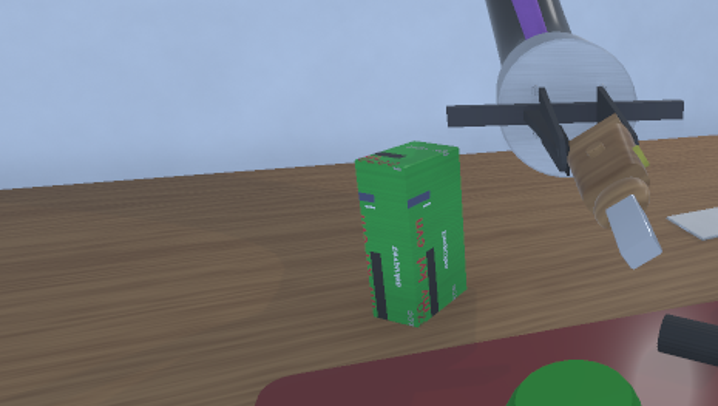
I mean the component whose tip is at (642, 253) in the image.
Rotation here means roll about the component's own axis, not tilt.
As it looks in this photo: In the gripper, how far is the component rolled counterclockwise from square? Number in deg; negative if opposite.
32
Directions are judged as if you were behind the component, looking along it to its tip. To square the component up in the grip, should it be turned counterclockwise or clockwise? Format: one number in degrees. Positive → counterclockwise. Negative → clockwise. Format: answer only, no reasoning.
32
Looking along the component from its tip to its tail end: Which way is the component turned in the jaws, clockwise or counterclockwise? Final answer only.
counterclockwise
